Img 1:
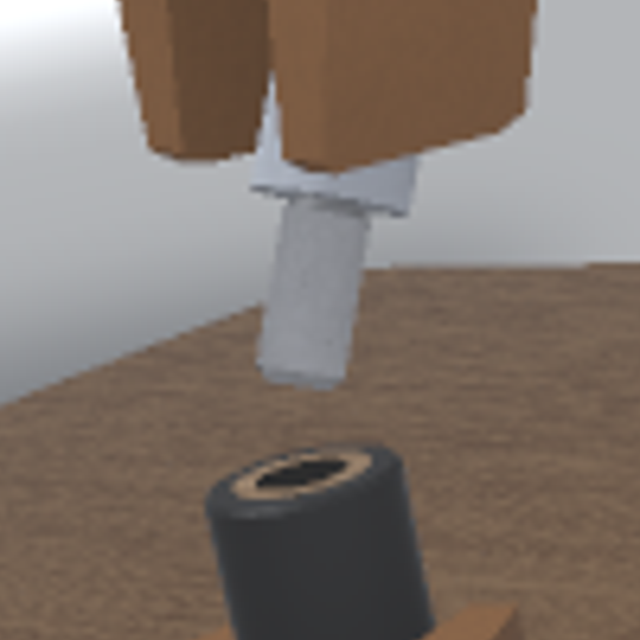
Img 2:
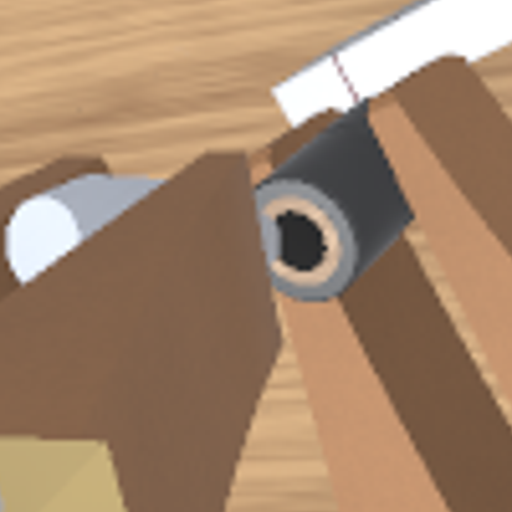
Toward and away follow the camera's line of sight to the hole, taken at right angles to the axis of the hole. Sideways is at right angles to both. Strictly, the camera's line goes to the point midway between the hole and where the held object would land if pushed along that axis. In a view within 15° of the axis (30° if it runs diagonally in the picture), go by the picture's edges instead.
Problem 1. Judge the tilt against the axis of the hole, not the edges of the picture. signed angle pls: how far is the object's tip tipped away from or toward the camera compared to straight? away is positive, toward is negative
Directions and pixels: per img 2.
+16.3°
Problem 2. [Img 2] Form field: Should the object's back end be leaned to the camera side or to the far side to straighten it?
The back end should be leaned 16.3° to the far side.
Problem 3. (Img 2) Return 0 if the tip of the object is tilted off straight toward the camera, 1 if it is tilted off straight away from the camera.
1
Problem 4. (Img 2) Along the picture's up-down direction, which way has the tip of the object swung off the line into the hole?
Downward
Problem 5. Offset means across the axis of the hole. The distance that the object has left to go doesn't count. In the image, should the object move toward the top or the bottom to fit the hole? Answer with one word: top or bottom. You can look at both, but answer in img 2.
bottom
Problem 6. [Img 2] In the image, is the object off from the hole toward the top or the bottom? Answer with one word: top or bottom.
top
